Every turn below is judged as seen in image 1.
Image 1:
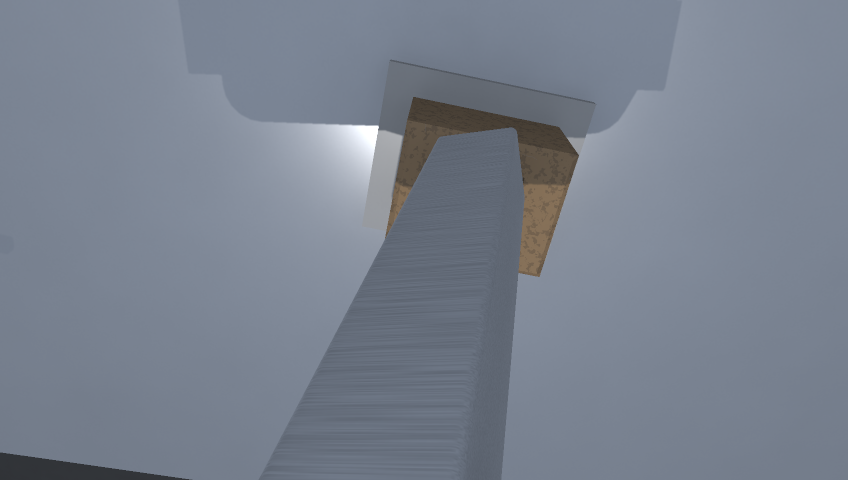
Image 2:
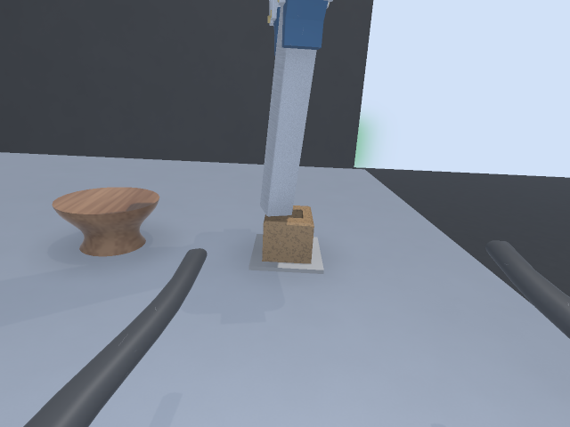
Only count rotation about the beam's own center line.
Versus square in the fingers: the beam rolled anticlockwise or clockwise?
Anticlockwise
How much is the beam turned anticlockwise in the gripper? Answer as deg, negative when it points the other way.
12
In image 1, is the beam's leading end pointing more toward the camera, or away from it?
Away
